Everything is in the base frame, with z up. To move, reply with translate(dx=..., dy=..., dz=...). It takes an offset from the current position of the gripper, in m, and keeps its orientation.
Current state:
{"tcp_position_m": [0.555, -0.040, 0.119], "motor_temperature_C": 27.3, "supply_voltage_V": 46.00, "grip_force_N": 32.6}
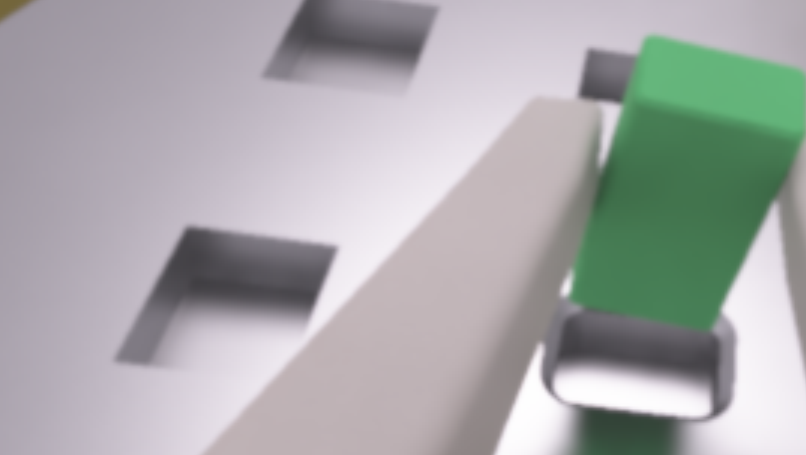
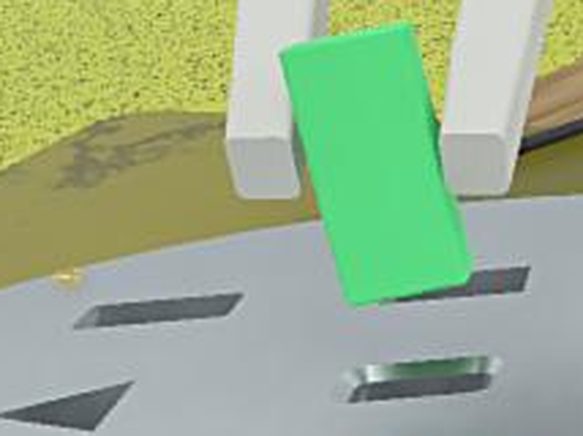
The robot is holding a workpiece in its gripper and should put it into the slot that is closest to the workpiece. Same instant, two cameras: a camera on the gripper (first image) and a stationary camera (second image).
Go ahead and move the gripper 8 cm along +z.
translate(dx=0.000, dy=0.000, dz=0.080)
